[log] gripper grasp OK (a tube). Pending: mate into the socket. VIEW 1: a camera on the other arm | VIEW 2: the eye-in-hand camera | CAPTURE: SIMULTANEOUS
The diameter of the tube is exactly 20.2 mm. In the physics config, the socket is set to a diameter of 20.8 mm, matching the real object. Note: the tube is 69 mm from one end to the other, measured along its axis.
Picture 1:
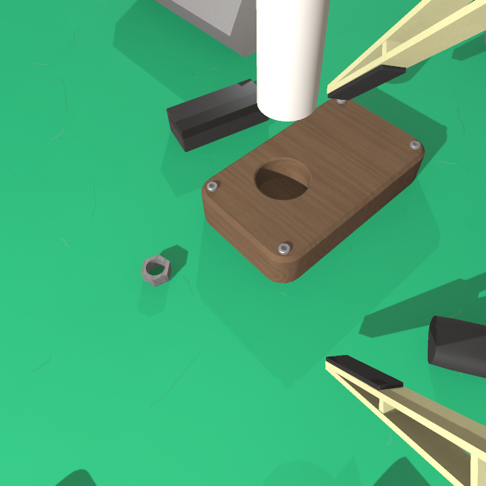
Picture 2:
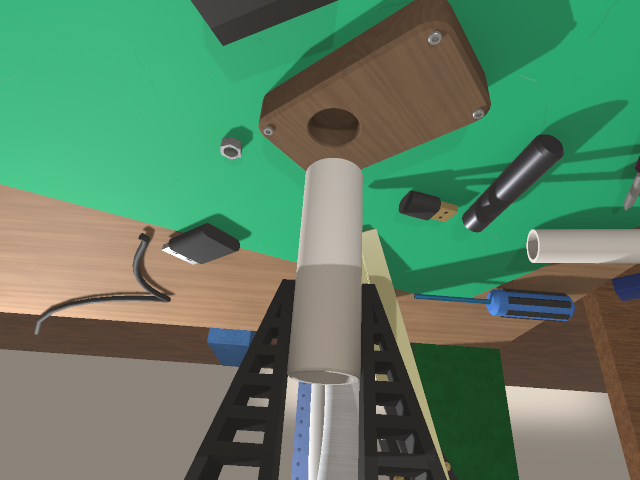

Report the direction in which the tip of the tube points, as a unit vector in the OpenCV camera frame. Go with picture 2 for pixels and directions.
[0.06, -0.87, 0.49]

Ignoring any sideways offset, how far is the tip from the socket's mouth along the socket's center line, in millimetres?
30 mm

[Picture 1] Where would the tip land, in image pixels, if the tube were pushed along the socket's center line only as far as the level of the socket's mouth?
(283, 163)

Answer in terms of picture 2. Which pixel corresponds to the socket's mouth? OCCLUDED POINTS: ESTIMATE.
(334, 128)

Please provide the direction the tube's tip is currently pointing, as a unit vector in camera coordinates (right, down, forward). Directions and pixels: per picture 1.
[0.04, 0.58, 0.82]

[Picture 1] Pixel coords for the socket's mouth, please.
(282, 177)

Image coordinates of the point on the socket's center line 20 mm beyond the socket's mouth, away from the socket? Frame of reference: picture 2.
(332, 167)

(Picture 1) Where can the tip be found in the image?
(286, 101)

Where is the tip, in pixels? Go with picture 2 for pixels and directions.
(334, 176)

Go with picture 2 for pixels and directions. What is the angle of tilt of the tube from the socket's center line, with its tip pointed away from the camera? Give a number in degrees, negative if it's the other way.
0

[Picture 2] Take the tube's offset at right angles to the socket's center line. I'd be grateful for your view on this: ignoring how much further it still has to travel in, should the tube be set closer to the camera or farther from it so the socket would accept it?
farther

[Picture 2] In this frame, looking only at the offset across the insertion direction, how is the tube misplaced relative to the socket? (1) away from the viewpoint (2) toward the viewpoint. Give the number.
2

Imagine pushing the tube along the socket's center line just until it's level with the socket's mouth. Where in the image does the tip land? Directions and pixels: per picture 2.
(337, 115)

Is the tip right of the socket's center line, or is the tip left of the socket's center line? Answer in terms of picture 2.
right

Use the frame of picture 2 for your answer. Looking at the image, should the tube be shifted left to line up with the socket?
Yes

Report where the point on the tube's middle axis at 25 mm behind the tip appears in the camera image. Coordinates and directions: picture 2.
(330, 237)

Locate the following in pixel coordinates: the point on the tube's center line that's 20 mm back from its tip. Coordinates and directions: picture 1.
(290, 47)

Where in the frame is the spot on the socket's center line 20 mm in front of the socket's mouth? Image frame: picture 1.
(285, 138)

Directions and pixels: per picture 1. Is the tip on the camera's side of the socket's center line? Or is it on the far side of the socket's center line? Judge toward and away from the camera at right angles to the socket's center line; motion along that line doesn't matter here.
far side

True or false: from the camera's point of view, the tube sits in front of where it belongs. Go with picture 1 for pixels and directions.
False
